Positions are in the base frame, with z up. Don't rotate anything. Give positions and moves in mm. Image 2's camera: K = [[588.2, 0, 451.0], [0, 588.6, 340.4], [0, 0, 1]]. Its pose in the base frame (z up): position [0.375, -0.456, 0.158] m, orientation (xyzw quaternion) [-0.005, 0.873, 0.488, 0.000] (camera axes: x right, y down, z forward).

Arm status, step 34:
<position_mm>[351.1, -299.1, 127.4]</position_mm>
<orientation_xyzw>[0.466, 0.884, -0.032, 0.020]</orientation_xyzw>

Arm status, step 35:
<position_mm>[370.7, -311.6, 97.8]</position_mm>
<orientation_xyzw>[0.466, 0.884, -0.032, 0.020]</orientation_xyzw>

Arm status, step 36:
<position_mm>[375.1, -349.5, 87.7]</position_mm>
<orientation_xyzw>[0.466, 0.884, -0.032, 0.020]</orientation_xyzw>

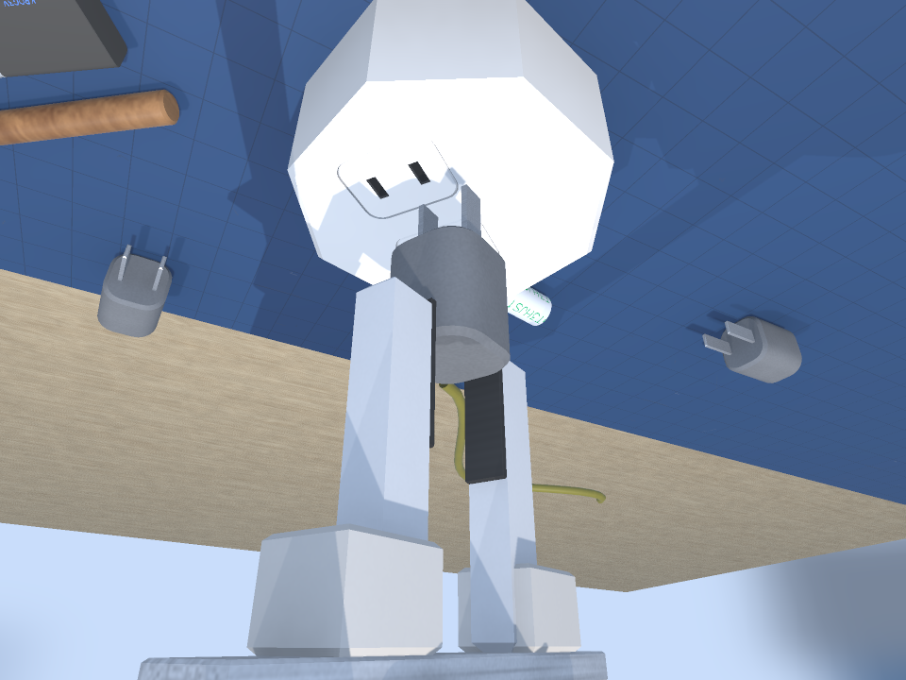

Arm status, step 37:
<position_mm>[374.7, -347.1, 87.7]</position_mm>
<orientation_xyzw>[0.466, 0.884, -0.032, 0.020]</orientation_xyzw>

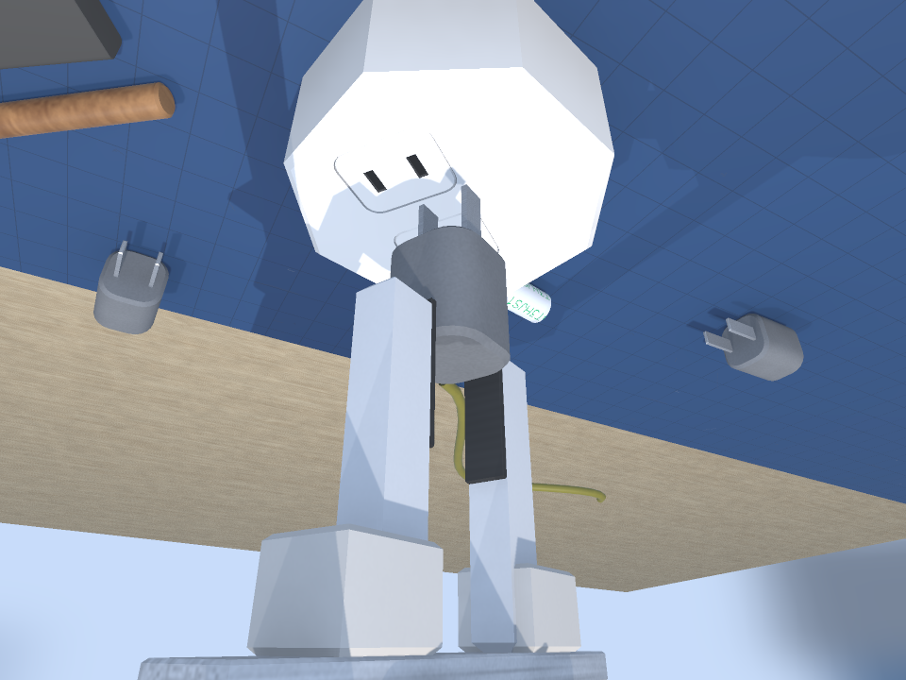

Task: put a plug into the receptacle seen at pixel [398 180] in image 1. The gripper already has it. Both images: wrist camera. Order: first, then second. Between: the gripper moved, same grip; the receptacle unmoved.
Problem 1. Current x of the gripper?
374.7
